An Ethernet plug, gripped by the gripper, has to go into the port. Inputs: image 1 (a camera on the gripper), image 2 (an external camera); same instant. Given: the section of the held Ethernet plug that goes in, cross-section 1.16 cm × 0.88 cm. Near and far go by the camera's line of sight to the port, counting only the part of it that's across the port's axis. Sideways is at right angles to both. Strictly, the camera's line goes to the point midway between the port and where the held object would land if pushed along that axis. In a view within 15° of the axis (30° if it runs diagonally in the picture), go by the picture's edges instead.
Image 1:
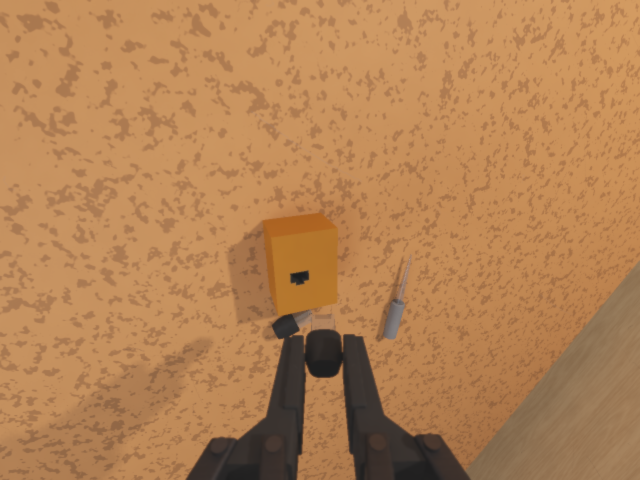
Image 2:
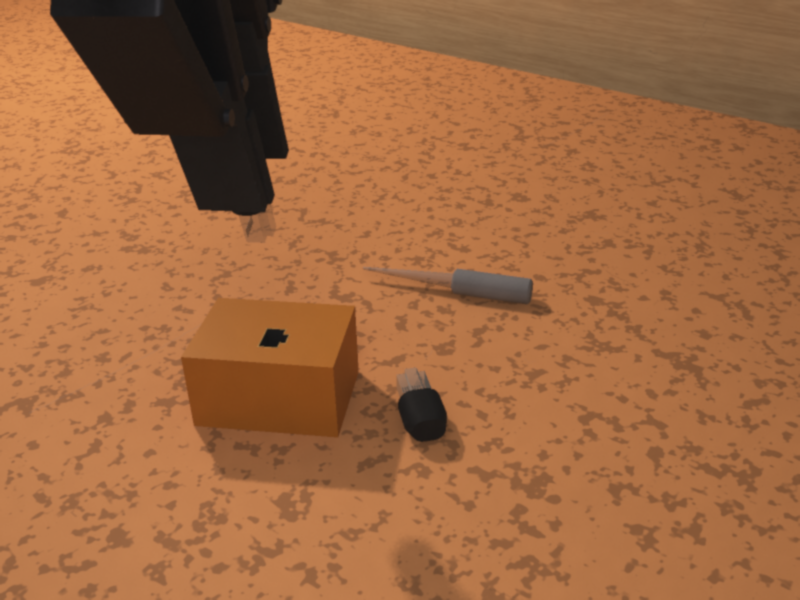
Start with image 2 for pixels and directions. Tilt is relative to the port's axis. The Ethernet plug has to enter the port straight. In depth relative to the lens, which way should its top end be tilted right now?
Away from the lens

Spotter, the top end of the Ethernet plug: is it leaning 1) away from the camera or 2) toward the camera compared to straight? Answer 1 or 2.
2

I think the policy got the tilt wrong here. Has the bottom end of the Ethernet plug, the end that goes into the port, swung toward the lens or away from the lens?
away

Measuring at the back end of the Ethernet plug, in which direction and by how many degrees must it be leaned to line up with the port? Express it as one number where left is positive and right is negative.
-7°
